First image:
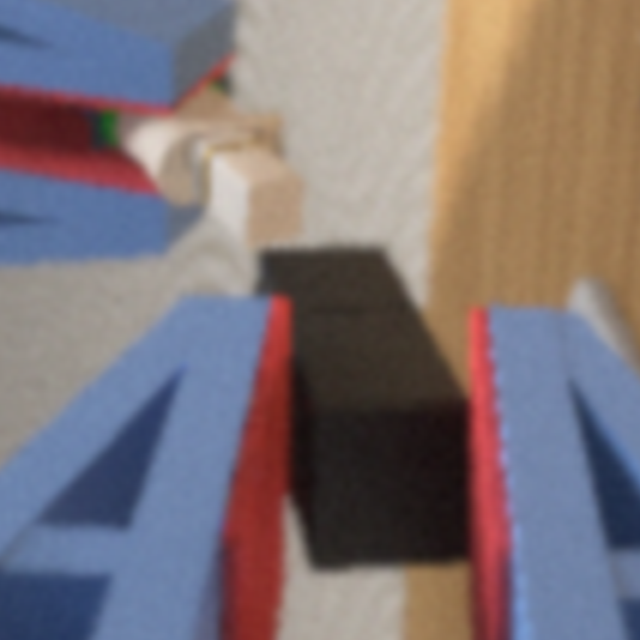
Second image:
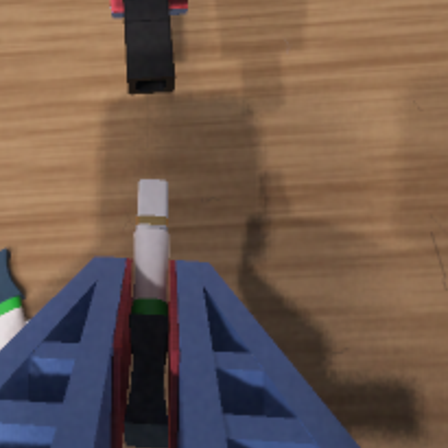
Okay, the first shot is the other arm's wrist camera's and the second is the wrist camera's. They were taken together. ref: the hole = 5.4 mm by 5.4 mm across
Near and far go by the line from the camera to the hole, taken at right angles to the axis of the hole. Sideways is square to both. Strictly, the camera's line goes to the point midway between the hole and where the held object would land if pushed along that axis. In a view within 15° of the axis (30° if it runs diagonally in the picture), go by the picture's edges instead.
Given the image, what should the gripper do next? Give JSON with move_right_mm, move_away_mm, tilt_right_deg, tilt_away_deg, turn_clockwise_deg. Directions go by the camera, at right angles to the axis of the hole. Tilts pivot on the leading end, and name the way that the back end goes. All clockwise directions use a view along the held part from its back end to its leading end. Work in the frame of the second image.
{"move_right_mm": 0.8, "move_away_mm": 0.8, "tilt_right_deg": 5, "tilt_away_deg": 18, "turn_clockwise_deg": 0}
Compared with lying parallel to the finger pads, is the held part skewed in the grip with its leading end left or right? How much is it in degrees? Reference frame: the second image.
0 degrees
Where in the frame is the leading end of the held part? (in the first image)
(274, 212)
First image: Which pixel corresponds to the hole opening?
(321, 313)
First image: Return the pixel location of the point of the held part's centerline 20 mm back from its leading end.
(173, 120)
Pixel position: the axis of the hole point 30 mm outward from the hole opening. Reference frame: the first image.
(265, 174)
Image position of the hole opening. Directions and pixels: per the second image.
(151, 85)
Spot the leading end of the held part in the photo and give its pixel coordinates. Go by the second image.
(153, 186)
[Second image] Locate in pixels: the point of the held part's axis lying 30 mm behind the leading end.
(147, 390)
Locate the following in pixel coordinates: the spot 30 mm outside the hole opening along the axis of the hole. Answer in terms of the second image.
(164, 265)
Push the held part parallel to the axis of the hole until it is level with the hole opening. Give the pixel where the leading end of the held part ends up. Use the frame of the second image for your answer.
(146, 84)
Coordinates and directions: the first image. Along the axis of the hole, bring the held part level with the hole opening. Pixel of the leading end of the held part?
(309, 300)
